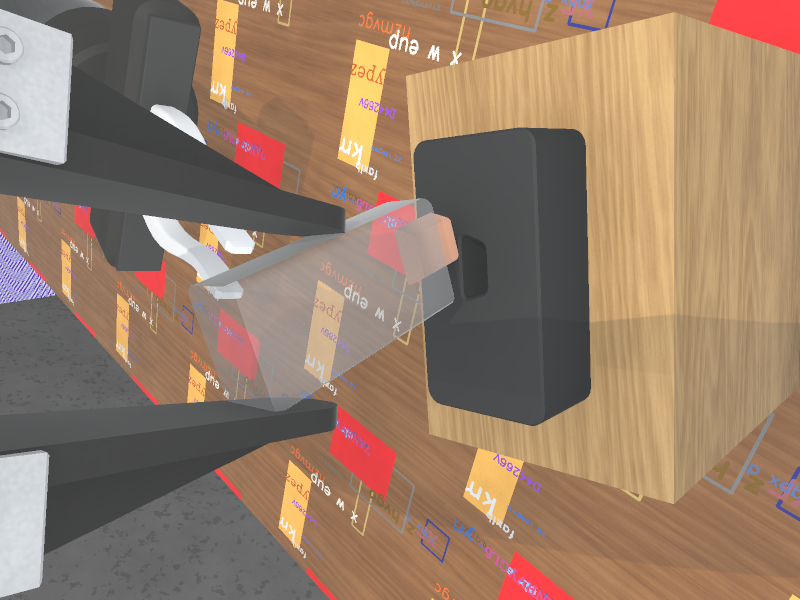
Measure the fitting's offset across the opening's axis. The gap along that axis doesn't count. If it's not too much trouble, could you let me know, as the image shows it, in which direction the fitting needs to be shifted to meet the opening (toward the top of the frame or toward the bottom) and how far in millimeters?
Toward the bottom of the frame, 9 mm
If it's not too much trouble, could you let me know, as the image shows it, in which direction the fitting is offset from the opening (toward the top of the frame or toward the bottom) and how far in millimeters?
Toward the top of the frame, 9 mm
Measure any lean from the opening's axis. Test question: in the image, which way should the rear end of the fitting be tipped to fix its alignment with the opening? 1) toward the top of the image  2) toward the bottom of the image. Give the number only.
1
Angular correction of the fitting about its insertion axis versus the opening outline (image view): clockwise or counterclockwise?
clockwise
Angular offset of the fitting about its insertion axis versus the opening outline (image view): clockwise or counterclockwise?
counterclockwise
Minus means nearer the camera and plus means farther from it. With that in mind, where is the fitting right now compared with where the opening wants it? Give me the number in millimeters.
+6 mm
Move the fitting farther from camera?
No
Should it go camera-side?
Yes.
